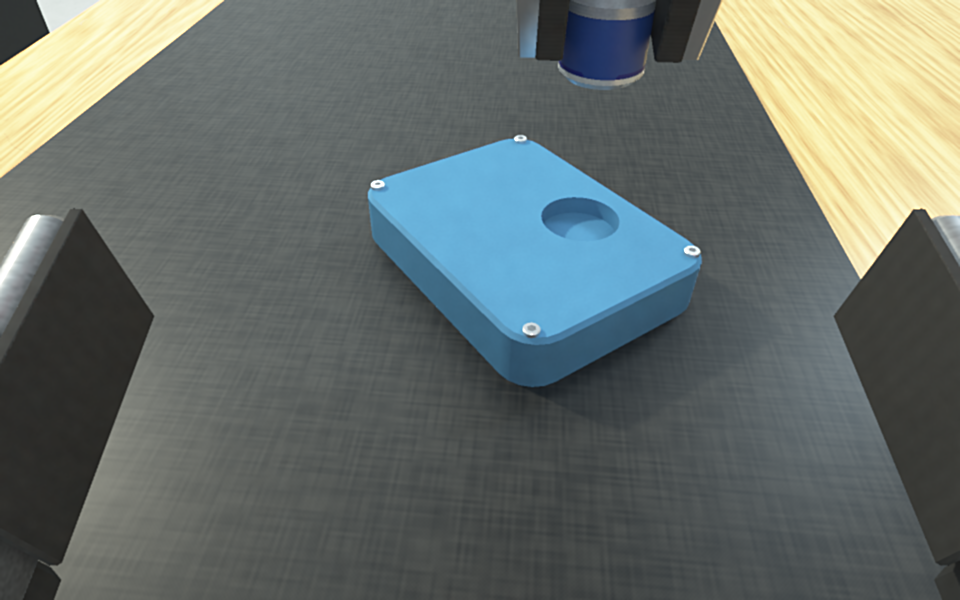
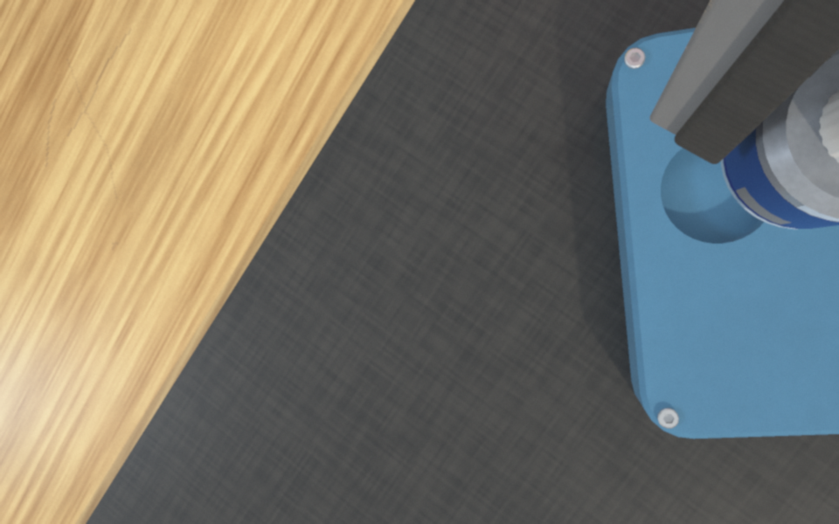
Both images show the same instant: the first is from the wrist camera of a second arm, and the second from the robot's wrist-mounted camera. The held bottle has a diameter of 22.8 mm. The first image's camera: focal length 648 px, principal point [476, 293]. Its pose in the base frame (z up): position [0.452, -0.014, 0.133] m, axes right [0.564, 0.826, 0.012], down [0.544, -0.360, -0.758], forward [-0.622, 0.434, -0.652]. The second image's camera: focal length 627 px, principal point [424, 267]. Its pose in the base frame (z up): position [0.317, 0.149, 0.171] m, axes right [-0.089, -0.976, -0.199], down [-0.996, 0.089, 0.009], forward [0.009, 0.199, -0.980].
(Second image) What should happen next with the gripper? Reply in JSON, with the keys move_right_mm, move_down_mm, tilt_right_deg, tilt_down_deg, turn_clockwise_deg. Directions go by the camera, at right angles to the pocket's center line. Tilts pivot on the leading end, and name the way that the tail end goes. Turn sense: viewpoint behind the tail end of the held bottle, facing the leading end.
{"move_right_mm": -0.1, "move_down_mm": -0.1, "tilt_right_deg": -1, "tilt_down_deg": 0, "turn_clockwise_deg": 0}
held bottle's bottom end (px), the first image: [599, 75]
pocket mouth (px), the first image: [580, 218]
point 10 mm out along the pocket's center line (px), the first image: [583, 191]
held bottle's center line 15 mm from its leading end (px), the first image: [607, 18]
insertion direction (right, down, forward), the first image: [-0.01, 0.76, 0.65]
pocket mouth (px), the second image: [717, 189]
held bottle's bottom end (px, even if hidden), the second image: [795, 156]
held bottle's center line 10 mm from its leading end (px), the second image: [824, 144]
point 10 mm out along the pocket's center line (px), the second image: [729, 184]
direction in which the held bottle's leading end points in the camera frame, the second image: [0.18, -0.01, 0.98]
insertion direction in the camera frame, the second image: [0.20, -0.01, 0.98]
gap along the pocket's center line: 46.3 mm
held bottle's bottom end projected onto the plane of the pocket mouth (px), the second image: [718, 189]
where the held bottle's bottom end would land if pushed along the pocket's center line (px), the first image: [579, 218]

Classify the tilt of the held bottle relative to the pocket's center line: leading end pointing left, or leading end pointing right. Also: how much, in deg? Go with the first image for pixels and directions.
right, 0.6°
